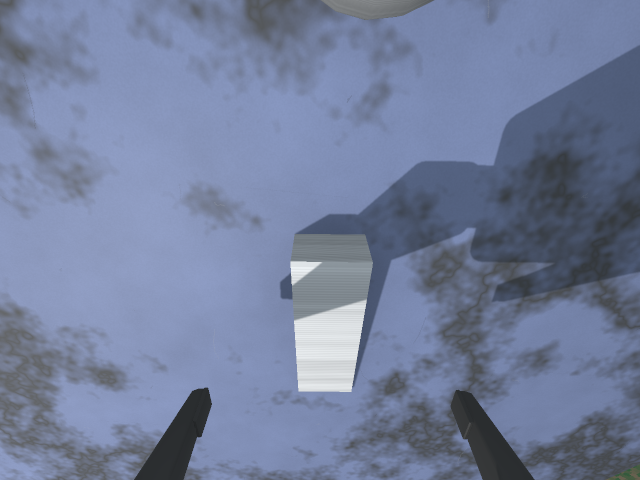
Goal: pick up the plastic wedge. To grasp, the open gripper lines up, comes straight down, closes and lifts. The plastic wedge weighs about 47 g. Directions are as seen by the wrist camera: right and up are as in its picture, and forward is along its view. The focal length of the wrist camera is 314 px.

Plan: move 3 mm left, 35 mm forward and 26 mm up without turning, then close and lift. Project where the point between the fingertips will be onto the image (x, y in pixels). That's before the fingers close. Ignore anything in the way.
(323, 315)

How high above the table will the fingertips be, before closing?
4 mm

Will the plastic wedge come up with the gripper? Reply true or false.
true
